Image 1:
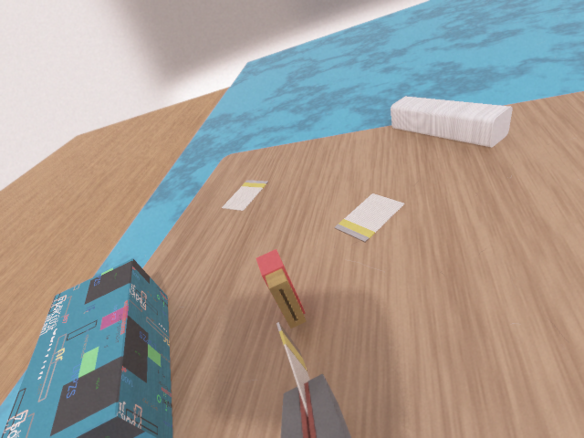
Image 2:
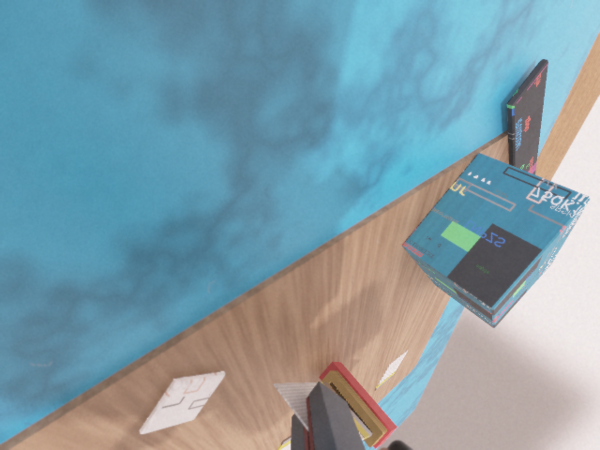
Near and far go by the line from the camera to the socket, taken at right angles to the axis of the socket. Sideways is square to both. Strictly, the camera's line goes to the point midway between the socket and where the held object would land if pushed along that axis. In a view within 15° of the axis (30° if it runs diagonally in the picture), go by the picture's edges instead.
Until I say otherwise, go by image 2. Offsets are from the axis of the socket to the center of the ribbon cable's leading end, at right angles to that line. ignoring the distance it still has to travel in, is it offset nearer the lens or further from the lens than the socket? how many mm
nearer the lens, 5.4 mm
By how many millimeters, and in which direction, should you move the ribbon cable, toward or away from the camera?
5.4 mm away from the camera
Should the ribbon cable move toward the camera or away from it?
away
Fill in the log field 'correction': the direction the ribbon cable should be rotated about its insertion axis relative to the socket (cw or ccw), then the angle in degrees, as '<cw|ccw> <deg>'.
cw 4
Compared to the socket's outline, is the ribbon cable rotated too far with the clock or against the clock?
against
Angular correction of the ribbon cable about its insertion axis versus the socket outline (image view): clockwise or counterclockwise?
clockwise
